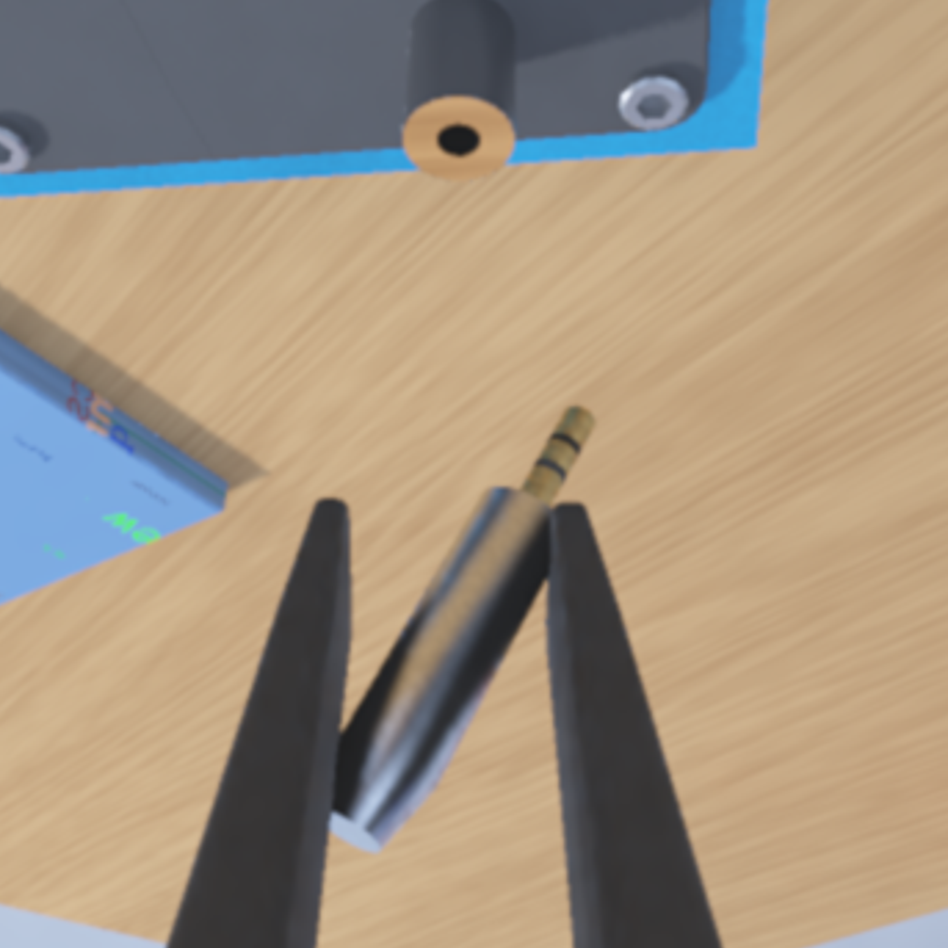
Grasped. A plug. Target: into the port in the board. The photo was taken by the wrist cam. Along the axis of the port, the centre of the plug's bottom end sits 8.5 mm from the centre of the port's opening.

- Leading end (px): (582, 413)
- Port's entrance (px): (458, 140)
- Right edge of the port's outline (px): (481, 139)
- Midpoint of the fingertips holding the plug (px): (449, 567)
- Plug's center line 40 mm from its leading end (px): (396, 746)
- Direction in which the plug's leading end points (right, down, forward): [0.47, -0.71, 0.53]
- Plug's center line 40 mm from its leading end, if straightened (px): (597, 792)
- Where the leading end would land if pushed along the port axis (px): (579, 349)
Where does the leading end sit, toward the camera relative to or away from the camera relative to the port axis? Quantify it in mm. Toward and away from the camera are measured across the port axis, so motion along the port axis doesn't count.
Away, 30 mm
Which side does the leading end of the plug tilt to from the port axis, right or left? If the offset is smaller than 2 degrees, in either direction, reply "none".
Right
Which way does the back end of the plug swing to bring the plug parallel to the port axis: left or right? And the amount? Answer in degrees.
Right, 26 degrees
